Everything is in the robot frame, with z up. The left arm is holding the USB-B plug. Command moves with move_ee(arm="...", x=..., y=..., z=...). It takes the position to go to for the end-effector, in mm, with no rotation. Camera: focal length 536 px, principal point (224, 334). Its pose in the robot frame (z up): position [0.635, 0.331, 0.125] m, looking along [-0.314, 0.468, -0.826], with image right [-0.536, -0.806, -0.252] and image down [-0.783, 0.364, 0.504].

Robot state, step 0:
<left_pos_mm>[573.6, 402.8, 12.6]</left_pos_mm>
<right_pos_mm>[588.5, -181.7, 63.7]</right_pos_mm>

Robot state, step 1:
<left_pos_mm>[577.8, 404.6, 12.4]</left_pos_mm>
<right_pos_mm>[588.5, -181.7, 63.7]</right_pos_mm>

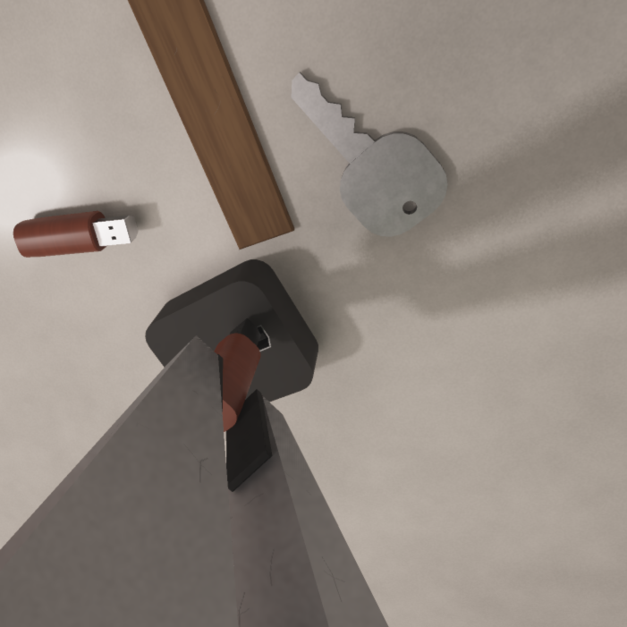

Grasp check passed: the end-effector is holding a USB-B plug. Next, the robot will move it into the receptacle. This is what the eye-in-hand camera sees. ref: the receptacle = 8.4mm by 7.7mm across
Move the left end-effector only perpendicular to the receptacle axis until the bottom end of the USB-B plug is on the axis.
move_ee(arm="left", x=573.5, y=404.2, z=12.4)
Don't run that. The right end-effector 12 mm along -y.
move_ee(arm="right", x=588.5, y=-193.7, z=63.7)
